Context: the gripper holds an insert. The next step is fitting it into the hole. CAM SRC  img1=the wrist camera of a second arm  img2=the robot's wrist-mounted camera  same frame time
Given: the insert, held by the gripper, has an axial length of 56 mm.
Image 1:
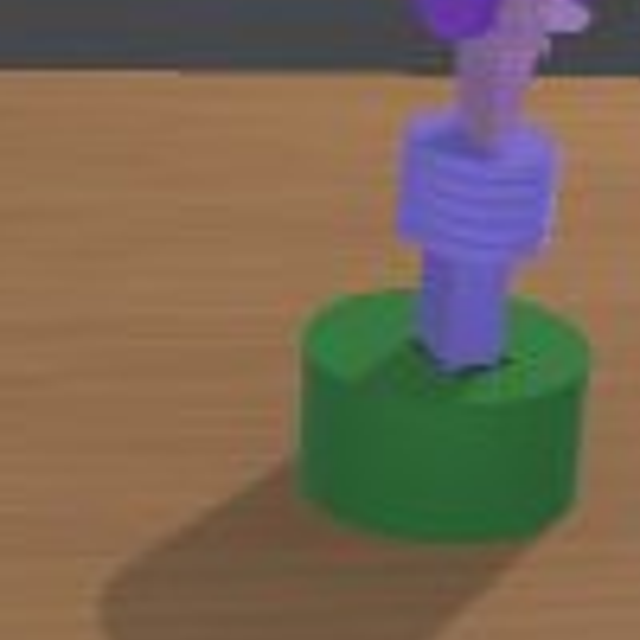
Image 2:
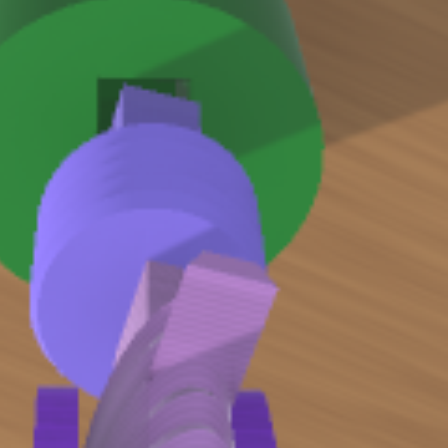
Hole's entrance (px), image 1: [458, 352]
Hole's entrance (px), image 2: [142, 132]
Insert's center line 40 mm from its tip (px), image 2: [149, 417]
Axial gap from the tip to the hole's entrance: 0 mm
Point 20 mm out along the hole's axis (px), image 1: [469, 198]
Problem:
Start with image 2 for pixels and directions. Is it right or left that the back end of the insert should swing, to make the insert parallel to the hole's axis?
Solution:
Right
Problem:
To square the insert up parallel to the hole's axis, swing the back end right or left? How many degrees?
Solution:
Right, 2 degrees
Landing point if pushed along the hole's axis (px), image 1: [455, 352]
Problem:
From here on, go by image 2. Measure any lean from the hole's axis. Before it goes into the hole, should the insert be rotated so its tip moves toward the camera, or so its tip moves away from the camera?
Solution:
It should be rotated so its tip moves toward the camera.
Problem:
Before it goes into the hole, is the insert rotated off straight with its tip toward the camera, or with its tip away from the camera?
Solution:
It's rotated with its tip away from the camera.
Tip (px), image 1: [455, 348]
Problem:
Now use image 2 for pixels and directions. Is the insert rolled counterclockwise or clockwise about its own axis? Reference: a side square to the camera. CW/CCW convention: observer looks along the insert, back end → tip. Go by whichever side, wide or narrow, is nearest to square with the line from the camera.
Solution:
Clockwise
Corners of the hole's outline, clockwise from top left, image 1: [405, 342], [459, 330], [512, 363], [457, 375]
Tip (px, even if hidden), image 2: [146, 137]
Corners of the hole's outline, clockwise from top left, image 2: [101, 80], [189, 81], [183, 183], [98, 181]
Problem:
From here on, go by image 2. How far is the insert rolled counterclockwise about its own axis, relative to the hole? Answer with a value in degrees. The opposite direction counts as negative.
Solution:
-14
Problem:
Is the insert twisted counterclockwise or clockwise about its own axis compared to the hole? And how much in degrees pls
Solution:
Clockwise, 14 degrees
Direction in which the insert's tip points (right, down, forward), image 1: [-0.11, 0.92, 0.39]
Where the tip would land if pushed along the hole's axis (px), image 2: [146, 134]
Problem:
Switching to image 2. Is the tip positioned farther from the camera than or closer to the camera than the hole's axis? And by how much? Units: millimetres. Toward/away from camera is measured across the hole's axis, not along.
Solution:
0 mm
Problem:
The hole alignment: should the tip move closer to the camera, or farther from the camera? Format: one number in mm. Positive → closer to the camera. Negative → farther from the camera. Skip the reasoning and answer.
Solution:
0
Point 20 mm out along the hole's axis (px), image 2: [151, 260]
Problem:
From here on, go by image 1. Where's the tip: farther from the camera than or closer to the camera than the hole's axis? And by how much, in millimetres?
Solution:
0 mm
